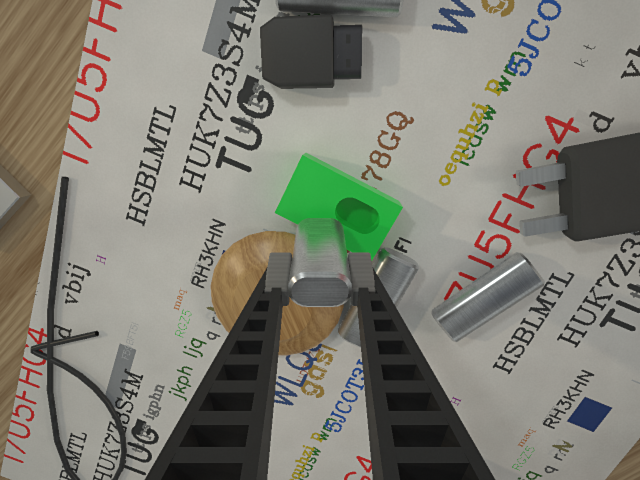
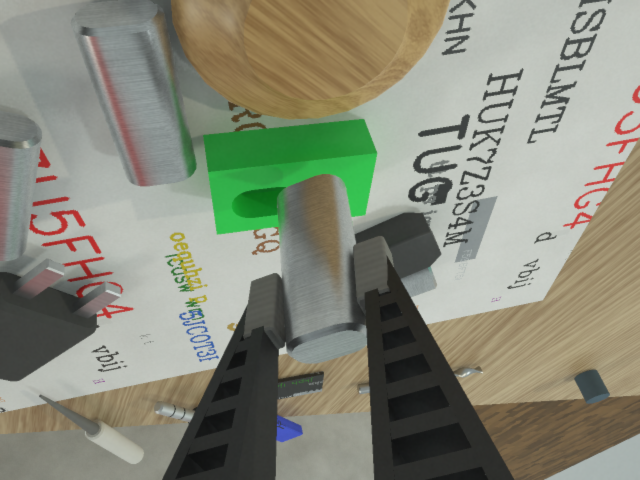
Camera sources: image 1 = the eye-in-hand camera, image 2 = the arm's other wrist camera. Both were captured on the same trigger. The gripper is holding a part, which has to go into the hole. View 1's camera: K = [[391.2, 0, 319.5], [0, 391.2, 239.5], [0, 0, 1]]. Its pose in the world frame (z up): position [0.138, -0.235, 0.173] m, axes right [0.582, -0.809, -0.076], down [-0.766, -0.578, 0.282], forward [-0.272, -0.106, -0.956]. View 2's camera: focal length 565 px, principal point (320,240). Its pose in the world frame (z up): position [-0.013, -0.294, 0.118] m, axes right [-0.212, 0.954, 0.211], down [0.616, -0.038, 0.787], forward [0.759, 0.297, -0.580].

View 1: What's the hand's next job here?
Swing the part's back end 4° left and 7° toward the top of the picture, pivoting on its tip. Roll it 26° clockwise, as seen from its back end. Shift the part 15.3 mm right and 4.8 mm toward the top of the picture. Then slide it straight in.
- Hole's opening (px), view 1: (357,215)
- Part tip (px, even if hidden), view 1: (319,230)
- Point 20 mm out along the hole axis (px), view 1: (358,227)
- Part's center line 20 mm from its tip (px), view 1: (319,251)
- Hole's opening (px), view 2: (265,202)
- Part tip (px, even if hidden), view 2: (311,192)
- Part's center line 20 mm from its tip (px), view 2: (317,248)
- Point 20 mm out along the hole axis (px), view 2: (276,257)
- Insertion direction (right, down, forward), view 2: [-0.21, -0.79, 0.58]
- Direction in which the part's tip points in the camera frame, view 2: [-0.09, -0.75, 0.65]
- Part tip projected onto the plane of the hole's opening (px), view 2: (305,171)
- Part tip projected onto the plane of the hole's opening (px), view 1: (321,226)
